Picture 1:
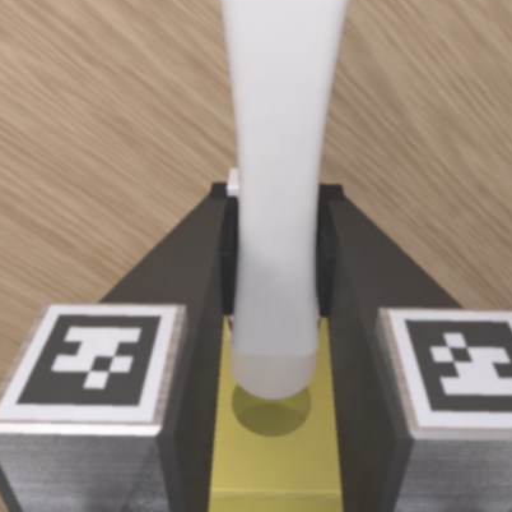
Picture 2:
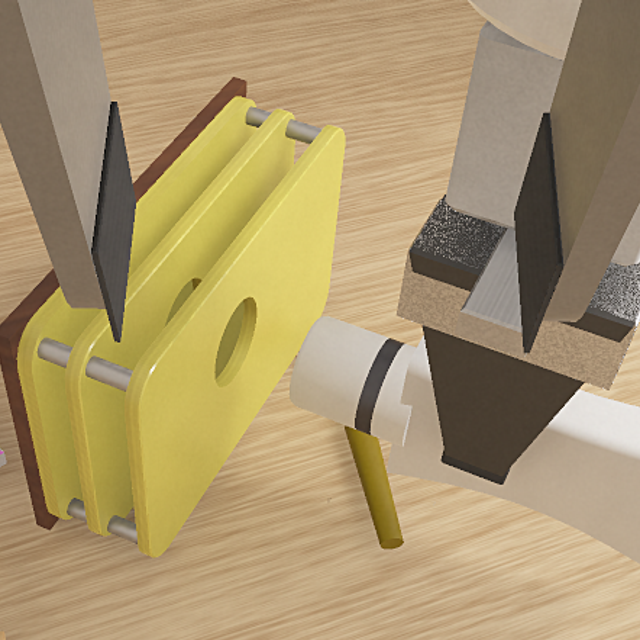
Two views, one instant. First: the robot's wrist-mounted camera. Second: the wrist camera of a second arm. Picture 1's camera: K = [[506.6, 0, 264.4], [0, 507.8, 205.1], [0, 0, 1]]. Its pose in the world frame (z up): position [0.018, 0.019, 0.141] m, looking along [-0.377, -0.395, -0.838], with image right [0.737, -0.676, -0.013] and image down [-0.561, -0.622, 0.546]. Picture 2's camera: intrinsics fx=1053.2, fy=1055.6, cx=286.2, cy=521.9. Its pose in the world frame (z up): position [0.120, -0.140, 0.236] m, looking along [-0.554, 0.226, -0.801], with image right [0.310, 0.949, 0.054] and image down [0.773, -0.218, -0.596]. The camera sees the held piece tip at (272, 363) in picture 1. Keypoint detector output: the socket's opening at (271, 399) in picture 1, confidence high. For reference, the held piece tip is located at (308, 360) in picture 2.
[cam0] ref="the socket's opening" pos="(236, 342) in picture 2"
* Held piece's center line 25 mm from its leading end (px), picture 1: (274, 297)
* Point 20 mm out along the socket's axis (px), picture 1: (272, 355)
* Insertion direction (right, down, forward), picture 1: [-0.01, 0.84, 0.55]
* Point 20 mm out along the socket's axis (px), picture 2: (306, 368)
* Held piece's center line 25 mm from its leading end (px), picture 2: (399, 393)
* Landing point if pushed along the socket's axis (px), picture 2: (236, 333)
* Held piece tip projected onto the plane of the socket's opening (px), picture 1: (271, 408)
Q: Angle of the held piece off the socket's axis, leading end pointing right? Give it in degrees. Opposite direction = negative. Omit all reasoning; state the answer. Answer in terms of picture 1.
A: 0
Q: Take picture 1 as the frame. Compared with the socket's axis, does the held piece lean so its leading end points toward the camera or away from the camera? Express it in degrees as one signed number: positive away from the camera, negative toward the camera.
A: 0
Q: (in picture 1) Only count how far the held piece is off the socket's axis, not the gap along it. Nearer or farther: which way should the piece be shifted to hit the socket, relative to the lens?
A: Farther
